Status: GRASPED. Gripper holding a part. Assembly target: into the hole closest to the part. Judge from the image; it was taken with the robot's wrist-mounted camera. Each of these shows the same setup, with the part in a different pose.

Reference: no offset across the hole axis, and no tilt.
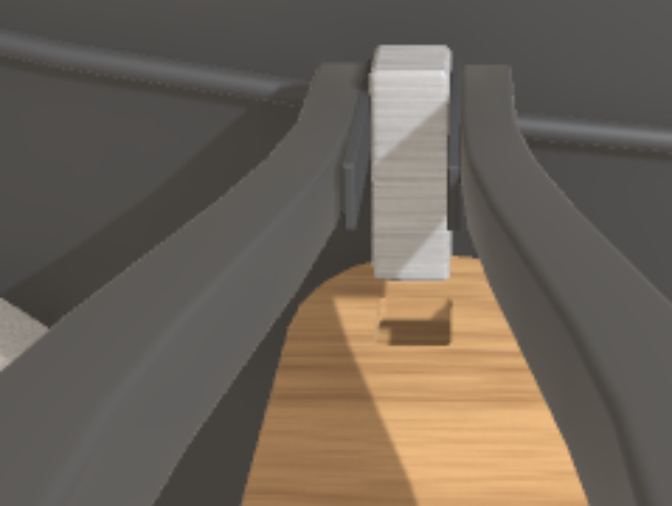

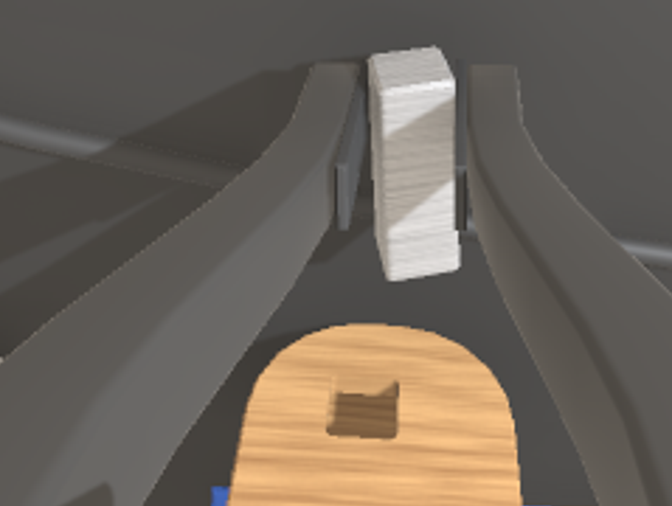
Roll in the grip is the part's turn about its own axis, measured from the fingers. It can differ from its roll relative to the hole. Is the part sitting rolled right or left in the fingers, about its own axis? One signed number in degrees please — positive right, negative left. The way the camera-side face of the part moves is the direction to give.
14
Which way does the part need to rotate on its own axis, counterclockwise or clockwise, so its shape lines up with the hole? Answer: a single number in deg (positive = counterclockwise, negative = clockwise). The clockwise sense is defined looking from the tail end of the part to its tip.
-12
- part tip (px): [416, 254]
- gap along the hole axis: 26 mm

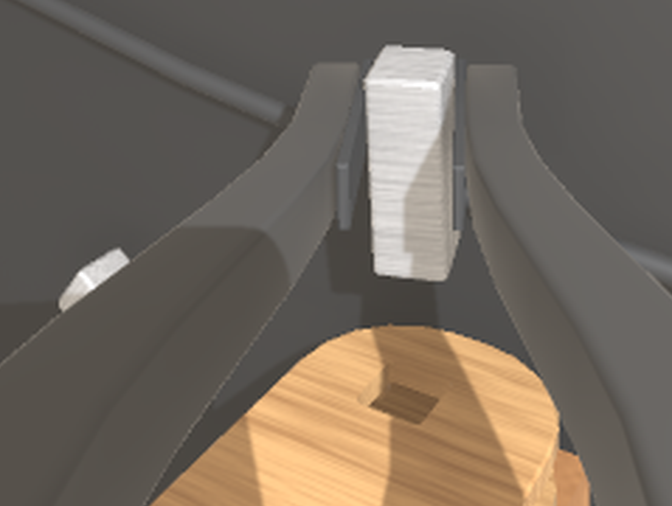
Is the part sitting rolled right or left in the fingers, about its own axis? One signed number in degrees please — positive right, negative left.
-10
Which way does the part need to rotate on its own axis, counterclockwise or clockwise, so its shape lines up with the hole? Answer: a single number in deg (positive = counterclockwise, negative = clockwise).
-16
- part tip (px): [417, 257]
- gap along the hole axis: 19 mm

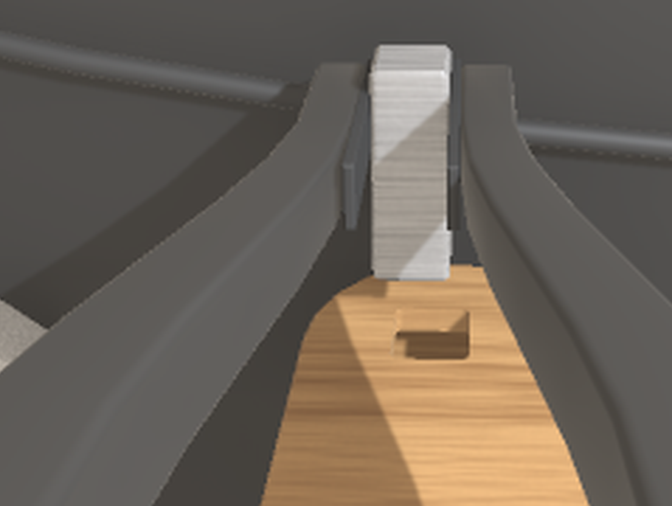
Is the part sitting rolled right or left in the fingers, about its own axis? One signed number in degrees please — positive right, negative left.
0
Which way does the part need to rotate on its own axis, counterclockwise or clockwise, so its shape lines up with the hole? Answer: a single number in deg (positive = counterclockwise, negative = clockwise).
0
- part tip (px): [413, 261]
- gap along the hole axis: 8 mm
